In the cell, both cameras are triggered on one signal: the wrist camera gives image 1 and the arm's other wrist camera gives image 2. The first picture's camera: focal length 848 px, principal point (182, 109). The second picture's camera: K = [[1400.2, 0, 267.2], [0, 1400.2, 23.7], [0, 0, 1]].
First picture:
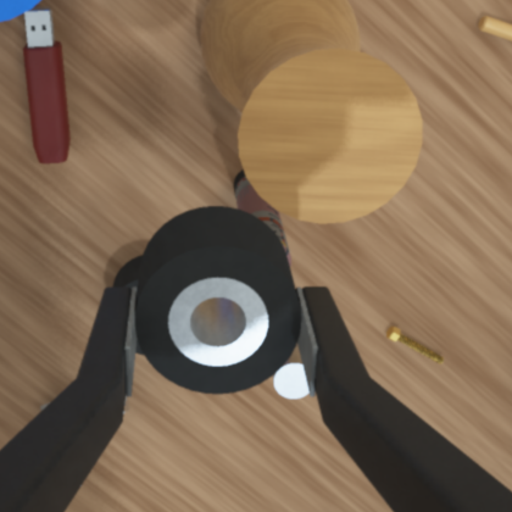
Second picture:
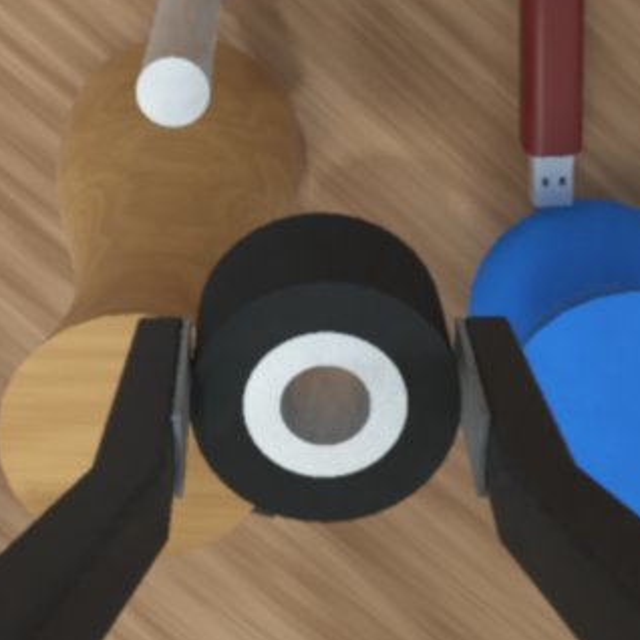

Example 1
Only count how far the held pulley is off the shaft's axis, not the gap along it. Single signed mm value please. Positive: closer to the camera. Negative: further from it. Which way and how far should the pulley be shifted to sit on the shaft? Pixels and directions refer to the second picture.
28.2

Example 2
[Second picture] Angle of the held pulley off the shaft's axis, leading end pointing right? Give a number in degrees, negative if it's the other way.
0
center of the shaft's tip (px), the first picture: (294, 381)
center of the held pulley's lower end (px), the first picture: (214, 273)
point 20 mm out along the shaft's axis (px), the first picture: (306, 441)
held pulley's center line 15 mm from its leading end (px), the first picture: (217, 310)
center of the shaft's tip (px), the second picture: (173, 92)
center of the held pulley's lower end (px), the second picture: (319, 322)
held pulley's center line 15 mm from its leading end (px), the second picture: (324, 386)
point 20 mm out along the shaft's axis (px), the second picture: (161, 153)
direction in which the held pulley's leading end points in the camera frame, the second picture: [0.00, -0.29, 0.96]
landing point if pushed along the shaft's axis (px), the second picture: (318, 304)
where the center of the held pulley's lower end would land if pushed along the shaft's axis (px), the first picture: (213, 262)
